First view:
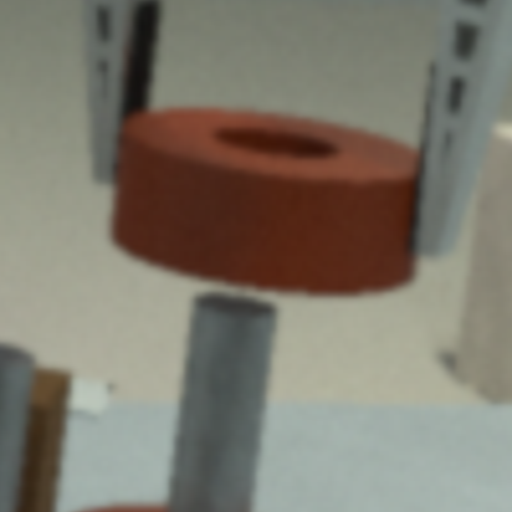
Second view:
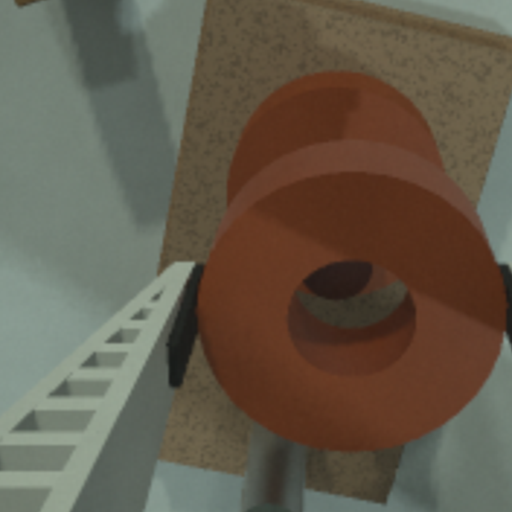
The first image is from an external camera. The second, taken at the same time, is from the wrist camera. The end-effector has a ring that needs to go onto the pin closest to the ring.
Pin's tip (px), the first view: (235, 304)
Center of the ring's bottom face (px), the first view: (262, 254)
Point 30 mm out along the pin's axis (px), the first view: (256, 142)
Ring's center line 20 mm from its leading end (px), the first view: (275, 146)
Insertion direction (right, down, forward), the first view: [-0.12, 0.99, 0.07]
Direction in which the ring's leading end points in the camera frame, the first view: [-0.12, 0.99, 0.08]
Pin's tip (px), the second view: (335, 266)
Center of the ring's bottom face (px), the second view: (351, 275)
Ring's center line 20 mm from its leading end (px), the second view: (351, 318)
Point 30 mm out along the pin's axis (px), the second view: (335, 329)
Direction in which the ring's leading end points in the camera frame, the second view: [0.00, -0.38, 0.92]
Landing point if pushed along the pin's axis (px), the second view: (350, 257)
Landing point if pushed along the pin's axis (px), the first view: (255, 306)
